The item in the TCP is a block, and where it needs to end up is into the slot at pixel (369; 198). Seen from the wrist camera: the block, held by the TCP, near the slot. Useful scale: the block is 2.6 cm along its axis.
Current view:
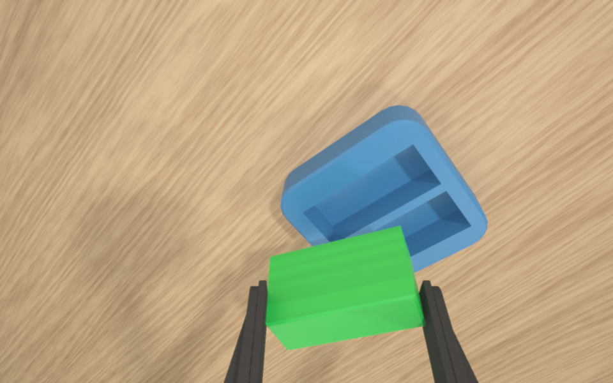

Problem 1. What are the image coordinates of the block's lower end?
(340, 255)
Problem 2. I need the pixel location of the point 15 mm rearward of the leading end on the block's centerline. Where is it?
(343, 293)
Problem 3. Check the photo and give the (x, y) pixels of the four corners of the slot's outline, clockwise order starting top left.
(302, 212), (413, 144), (441, 183), (332, 245)
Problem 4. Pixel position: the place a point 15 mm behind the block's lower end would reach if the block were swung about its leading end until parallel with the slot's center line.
(340, 287)
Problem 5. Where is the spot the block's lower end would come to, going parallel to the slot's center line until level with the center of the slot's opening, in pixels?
(340, 231)
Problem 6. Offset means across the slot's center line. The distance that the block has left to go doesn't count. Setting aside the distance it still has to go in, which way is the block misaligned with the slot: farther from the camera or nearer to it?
Farther
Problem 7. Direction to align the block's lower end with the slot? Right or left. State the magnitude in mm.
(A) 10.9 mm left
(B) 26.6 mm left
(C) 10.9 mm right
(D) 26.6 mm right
C
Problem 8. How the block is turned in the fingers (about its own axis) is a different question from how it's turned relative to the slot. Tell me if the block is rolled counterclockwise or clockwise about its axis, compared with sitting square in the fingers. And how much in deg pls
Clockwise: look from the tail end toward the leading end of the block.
counterclockwise, 20.4°
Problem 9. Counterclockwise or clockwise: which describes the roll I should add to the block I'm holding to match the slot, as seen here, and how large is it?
Counterclockwise, 18.3°.
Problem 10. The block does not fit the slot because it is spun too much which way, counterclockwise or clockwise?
clockwise
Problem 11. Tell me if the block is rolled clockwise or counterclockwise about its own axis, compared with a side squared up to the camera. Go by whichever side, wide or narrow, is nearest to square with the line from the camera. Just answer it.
counterclockwise
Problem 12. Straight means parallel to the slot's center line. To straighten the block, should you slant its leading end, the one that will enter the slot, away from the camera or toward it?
away
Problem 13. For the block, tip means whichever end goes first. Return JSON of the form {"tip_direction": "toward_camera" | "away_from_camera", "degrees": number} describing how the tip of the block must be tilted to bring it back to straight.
{"tip_direction": "away_from_camera", "degrees": 11.8}
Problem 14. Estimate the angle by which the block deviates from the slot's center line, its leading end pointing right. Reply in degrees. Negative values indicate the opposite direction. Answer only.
-2.6
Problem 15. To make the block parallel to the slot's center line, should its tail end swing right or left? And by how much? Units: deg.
left, 2.6°
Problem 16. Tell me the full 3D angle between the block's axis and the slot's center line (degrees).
12.1°
